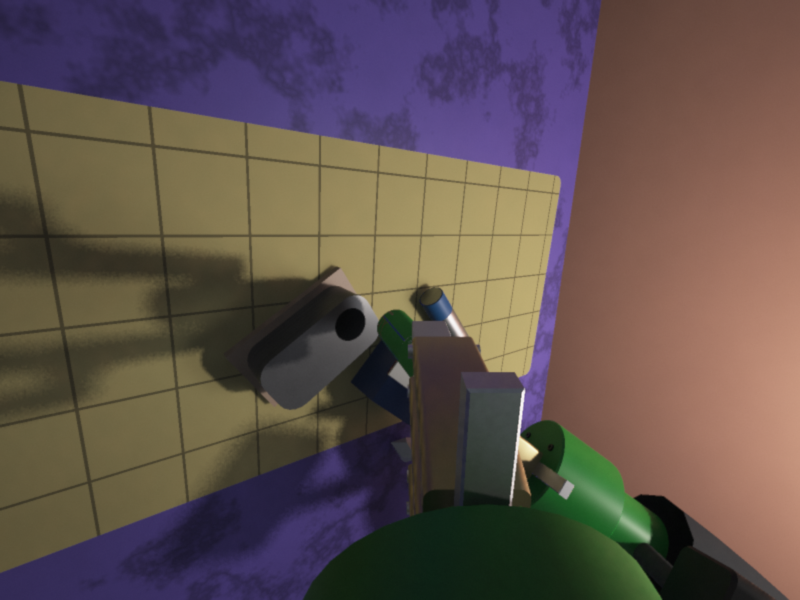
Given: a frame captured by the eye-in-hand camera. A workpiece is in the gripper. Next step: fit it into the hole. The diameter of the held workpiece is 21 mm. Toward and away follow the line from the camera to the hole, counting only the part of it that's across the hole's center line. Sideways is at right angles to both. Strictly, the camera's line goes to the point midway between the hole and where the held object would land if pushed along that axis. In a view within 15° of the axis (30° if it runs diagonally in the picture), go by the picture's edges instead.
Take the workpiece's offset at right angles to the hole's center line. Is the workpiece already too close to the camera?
No
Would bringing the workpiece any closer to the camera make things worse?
No
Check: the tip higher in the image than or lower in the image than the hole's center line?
higher
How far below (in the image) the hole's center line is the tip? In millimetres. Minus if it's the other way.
-12.3
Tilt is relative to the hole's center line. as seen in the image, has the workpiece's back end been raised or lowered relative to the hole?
it's been lowered.
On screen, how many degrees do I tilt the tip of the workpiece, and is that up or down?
13°, down
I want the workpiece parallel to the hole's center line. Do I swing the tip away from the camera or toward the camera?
toward
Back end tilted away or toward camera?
toward
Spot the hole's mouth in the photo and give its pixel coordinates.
(350, 324)
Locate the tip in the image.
(393, 325)
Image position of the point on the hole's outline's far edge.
(362, 331)
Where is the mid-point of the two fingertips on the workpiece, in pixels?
(427, 360)
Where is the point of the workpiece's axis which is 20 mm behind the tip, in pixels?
(407, 341)
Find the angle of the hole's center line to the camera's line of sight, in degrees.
35°
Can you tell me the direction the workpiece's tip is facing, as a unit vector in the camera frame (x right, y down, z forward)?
[-0.40, -0.38, 0.84]
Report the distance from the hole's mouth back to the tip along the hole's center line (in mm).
24.6 mm
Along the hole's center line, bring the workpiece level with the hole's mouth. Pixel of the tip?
(371, 313)
